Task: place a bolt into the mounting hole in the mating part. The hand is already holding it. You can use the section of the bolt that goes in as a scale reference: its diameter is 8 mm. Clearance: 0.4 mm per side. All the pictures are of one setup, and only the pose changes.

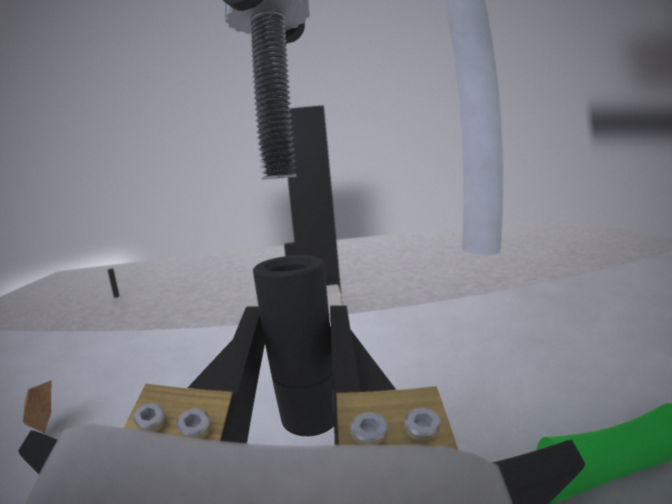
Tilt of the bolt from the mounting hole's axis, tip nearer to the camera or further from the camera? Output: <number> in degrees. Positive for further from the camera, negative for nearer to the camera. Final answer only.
0
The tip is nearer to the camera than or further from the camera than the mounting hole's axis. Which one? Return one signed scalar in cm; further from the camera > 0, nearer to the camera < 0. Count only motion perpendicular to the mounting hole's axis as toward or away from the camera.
0.00
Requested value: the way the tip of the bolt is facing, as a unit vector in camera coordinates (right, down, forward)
[0.08, 0.97, 0.23]
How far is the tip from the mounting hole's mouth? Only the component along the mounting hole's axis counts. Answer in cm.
1.92 cm

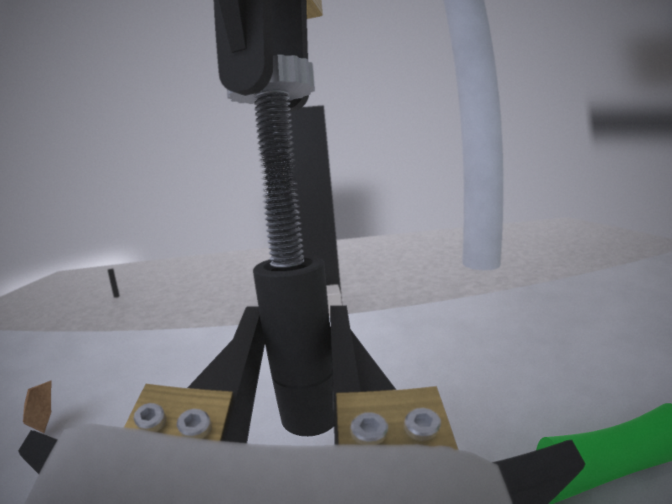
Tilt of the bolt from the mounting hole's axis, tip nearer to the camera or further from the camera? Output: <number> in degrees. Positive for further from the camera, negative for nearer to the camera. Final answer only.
0
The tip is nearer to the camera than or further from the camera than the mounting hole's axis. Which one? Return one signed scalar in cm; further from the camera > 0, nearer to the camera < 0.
0.01
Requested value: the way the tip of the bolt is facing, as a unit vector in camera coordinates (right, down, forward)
[0.08, 0.97, 0.23]
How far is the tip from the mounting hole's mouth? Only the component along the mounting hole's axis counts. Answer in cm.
0.02 cm

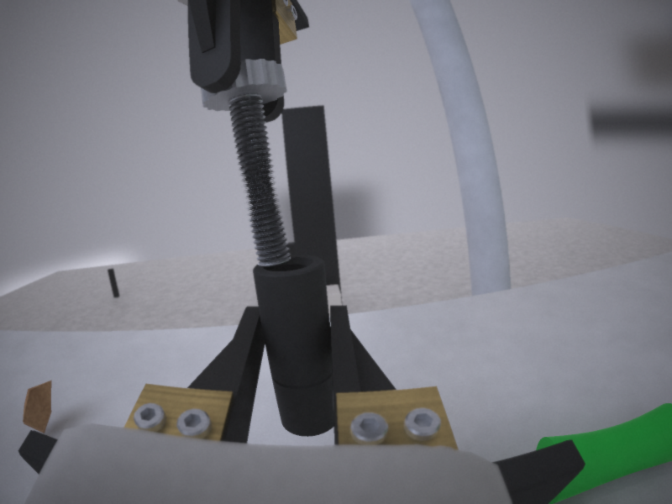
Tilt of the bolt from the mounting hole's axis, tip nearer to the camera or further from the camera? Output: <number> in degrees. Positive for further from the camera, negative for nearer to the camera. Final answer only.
-2
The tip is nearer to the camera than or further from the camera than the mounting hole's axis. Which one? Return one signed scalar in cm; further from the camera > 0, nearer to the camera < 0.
0.13
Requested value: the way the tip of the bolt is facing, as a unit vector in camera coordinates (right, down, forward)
[0.17, 0.96, 0.21]
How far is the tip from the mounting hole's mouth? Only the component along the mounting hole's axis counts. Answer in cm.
0.05 cm

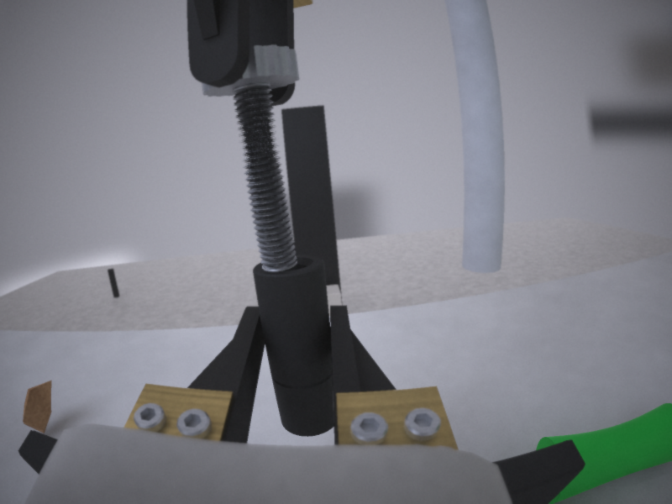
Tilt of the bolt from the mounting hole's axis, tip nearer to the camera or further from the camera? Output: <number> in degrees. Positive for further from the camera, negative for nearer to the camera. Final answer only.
7
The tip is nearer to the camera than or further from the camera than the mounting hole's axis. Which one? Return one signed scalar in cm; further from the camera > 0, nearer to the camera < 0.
-0.27
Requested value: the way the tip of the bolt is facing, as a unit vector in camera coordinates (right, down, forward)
[0.12, 0.93, 0.35]
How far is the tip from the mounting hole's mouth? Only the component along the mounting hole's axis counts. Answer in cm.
0.06 cm

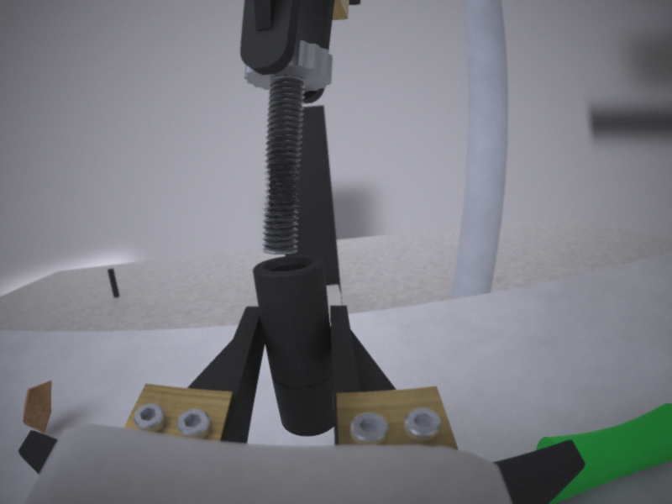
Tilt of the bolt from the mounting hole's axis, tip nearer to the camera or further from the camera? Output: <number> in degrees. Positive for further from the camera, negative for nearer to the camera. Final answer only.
-2
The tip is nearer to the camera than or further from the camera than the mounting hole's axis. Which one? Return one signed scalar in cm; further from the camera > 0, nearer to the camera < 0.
-0.14
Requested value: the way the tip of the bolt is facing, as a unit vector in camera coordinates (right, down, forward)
[-0.05, 0.98, 0.17]
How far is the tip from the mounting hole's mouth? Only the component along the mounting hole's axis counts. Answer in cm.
0.34 cm

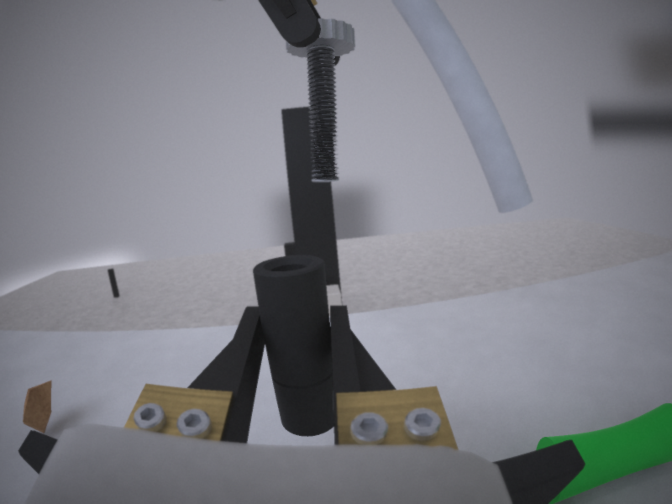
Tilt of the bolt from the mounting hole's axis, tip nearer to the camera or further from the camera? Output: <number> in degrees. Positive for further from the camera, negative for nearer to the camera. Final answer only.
3
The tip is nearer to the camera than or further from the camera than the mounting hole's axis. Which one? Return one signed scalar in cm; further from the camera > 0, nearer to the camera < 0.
2.05
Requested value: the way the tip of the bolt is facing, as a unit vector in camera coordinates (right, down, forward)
[0.04, 0.96, 0.28]
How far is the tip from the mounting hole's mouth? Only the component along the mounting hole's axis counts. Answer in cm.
1.72 cm

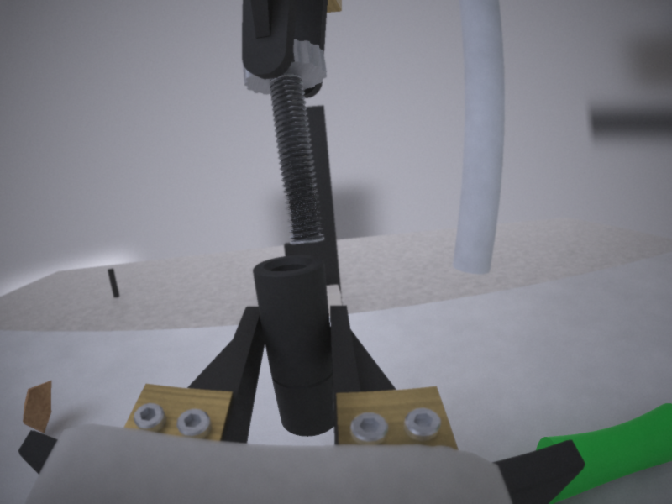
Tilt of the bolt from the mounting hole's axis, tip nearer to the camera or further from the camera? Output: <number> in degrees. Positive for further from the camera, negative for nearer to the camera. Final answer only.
-6
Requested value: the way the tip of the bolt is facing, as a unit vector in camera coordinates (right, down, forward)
[0.14, 0.98, 0.12]
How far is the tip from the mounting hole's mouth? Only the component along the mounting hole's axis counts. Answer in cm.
0.46 cm

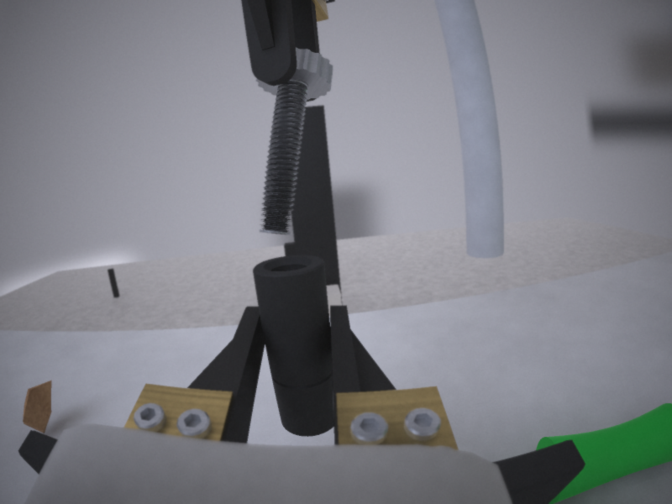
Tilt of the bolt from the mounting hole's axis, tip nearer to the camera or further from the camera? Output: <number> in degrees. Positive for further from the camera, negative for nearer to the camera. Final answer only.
-10
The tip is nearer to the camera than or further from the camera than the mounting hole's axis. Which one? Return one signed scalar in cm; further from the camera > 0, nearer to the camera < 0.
0.53
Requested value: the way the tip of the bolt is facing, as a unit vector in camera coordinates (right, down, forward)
[-0.10, 0.99, 0.03]
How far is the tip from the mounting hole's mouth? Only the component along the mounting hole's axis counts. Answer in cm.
0.63 cm
